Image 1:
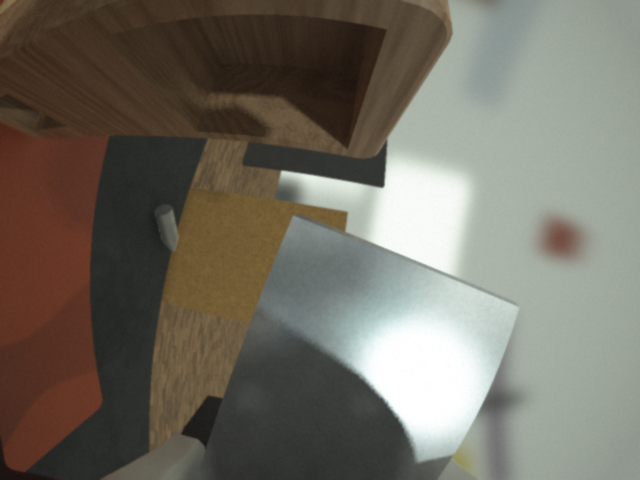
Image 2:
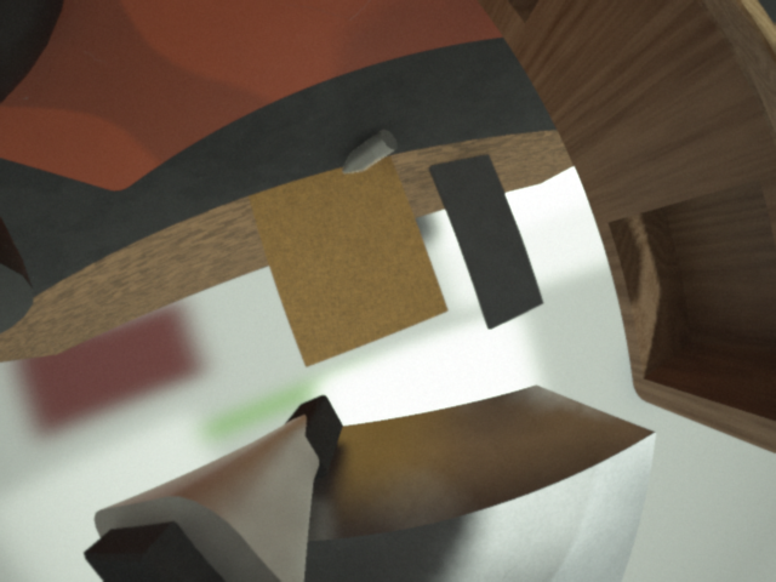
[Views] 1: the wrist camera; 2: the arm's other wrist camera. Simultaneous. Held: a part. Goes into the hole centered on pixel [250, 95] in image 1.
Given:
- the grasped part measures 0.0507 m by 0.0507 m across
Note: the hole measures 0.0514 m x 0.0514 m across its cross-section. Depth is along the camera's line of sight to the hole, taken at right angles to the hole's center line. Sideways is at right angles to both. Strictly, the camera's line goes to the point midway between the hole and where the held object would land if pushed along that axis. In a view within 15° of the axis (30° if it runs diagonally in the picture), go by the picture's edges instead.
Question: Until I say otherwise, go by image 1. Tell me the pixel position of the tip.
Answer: (388, 267)
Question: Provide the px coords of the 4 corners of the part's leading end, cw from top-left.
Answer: (299, 213), (515, 302), (428, 291), (306, 244)
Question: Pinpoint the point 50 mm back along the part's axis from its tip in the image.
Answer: (321, 426)
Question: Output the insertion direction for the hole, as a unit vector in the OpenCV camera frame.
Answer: [0.17, -0.99, 0.04]
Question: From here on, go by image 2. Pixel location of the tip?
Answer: (583, 481)
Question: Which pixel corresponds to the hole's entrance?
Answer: (695, 308)
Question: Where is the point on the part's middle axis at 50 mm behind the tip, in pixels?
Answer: (414, 538)
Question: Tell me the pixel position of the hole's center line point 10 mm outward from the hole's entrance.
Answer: (674, 324)
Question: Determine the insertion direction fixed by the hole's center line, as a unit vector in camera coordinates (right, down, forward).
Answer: [0.94, -0.34, 0.04]
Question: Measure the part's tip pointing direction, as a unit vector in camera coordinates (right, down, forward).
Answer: [0.98, -0.14, 0.12]
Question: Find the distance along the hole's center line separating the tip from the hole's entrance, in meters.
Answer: 0.0340 m
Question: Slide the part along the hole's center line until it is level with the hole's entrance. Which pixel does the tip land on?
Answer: (662, 425)
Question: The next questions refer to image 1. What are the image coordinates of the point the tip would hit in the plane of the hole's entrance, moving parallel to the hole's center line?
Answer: (403, 150)
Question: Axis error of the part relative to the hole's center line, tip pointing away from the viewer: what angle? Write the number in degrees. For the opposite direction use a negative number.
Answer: 4.6
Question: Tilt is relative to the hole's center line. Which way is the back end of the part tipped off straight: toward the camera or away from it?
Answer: The back end is tipped toward the camera.
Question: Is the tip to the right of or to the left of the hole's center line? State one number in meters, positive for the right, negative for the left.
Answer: 0.0414
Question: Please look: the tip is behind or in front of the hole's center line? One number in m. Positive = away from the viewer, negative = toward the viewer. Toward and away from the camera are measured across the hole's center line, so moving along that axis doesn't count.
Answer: 0.0172
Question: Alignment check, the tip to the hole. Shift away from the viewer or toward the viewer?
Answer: Toward
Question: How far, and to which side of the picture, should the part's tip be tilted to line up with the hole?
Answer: 12.1° to the left
